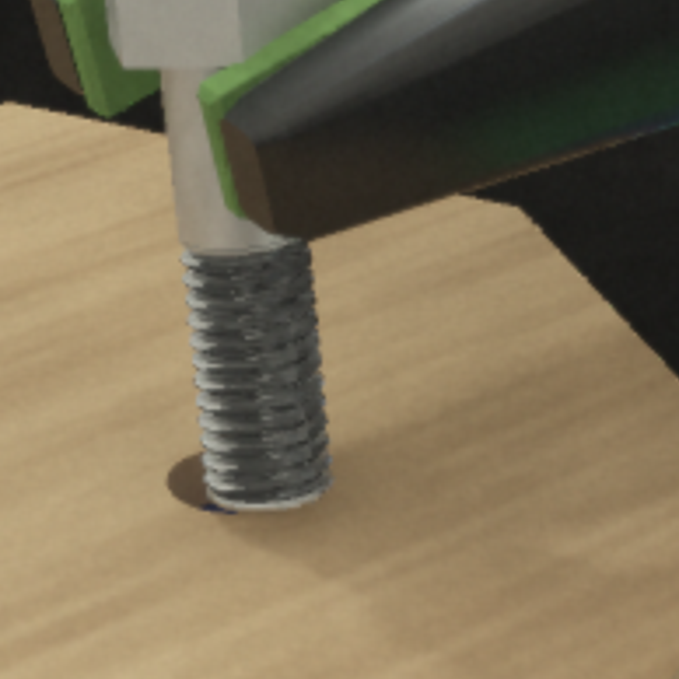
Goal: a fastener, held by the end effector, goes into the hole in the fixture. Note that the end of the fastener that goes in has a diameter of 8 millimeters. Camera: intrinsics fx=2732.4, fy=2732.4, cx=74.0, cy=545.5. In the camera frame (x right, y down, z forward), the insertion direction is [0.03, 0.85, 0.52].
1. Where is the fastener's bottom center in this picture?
x=269, y=489
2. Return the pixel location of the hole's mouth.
x=231, y=480
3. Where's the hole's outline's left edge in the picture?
x=166, y=480
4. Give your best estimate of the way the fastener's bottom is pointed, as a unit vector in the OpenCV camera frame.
[0.12, 0.91, 0.39]
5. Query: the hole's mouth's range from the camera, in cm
17.1 cm
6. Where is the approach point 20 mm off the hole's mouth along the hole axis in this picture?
x=230, y=185
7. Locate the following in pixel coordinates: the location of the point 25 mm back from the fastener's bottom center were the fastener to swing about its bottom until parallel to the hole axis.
x=271, y=106
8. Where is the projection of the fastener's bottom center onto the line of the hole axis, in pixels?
x=231, y=461
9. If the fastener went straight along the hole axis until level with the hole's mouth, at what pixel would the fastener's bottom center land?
x=269, y=509
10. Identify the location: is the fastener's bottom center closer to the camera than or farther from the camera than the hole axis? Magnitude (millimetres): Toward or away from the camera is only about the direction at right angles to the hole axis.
Closer, 4 mm
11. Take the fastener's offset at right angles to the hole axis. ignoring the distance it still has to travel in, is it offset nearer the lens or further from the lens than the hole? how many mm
nearer the lens, 4 mm
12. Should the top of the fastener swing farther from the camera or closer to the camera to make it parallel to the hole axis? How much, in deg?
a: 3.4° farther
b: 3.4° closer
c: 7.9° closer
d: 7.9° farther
c
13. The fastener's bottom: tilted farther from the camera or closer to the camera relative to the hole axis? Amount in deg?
Closer, 7.9°
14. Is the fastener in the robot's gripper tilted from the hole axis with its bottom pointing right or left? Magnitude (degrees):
Right, 5.5°
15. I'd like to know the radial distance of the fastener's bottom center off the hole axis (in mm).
4 mm
